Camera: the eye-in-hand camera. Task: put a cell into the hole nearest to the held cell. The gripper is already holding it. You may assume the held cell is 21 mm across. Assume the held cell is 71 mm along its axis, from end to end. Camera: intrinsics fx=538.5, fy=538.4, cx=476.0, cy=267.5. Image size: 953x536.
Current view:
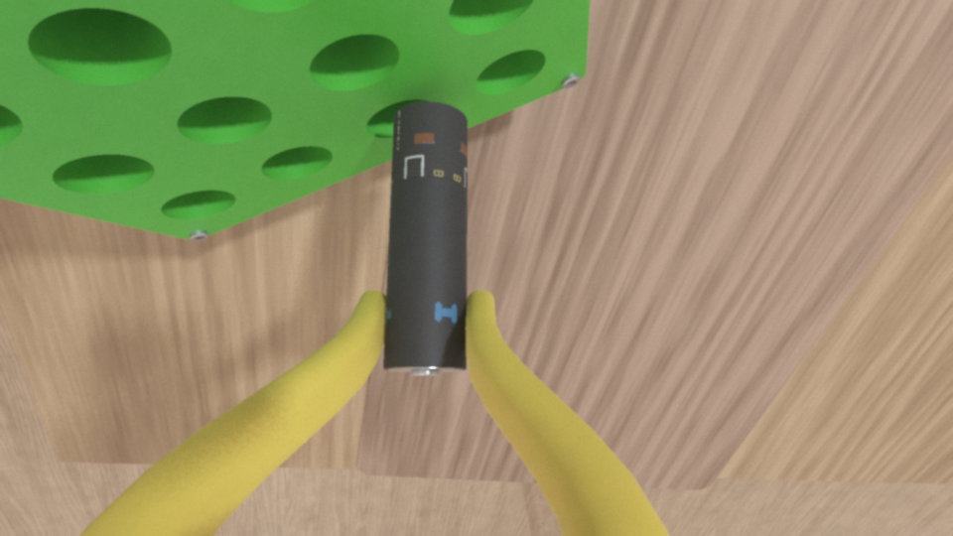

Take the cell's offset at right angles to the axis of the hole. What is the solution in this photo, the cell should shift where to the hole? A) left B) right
A

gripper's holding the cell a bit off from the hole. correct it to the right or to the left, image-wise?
to the left

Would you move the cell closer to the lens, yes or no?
No

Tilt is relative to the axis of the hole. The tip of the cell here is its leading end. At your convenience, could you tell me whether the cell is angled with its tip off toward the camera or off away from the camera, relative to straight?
Away

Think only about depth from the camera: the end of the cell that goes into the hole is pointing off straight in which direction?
Away from the camera

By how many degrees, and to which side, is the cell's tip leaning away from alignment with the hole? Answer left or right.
19 degrees, right

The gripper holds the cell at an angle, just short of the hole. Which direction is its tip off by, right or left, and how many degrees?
Right, 19 degrees
